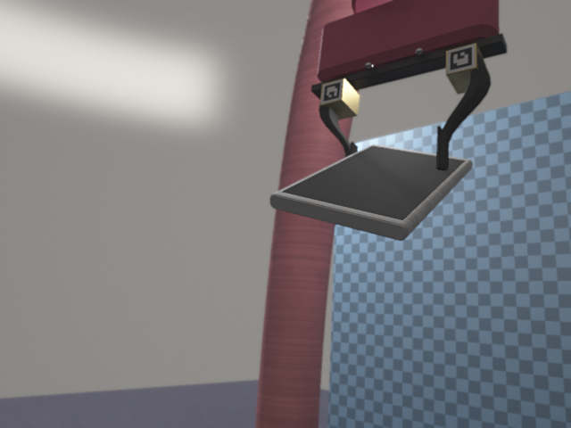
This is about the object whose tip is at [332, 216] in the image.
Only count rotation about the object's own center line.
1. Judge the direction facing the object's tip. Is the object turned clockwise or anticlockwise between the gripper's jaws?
clockwise

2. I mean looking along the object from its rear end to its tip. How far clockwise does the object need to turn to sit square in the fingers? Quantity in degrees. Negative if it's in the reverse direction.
18

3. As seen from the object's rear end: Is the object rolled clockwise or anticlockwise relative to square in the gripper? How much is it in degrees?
18° anticlockwise

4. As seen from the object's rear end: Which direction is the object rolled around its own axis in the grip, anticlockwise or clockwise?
anticlockwise
